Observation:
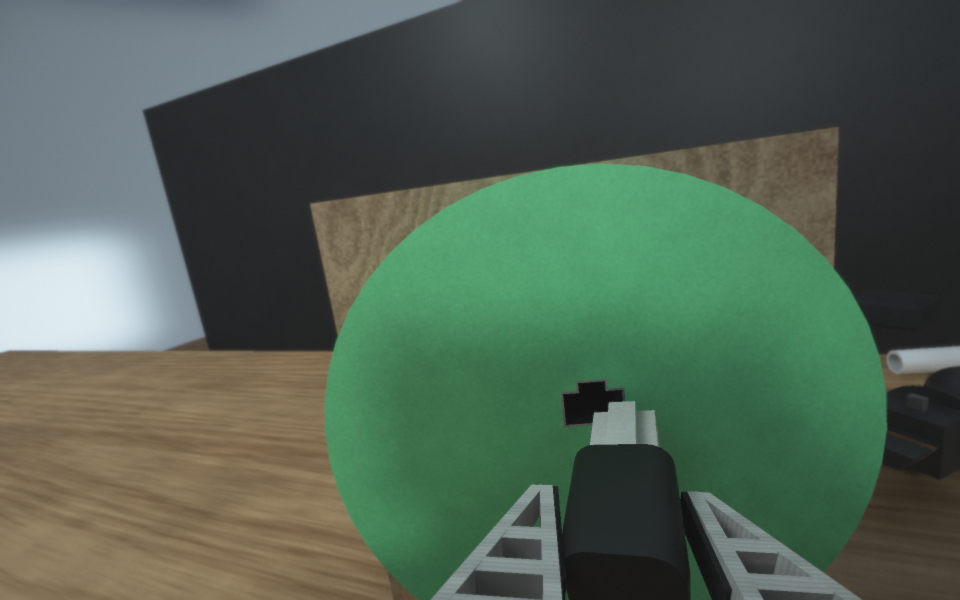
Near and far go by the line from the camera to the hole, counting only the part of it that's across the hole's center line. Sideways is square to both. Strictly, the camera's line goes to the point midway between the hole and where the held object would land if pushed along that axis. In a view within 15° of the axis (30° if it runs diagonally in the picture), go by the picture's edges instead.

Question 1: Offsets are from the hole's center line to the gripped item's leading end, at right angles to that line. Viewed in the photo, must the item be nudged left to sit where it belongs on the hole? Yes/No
Yes
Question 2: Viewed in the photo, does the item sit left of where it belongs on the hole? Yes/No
No
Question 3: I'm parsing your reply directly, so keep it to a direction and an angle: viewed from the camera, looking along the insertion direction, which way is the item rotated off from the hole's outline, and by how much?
counterclockwise 5°
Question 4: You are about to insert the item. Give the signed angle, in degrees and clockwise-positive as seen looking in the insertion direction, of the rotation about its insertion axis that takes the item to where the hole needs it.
+5°
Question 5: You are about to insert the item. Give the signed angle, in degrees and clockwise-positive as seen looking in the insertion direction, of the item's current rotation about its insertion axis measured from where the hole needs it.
-5°
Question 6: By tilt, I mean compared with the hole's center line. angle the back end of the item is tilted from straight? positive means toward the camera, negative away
-2°
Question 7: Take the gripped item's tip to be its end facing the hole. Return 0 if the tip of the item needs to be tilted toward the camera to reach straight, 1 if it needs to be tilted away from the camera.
1
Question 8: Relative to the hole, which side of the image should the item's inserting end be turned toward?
Left
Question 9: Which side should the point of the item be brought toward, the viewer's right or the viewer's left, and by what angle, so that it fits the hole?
The viewer's left, 13°
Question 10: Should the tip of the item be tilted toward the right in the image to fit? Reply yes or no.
no
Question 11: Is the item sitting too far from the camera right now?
Yes
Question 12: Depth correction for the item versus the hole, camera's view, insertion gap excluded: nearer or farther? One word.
nearer
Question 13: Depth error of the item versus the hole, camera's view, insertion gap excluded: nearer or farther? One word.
farther
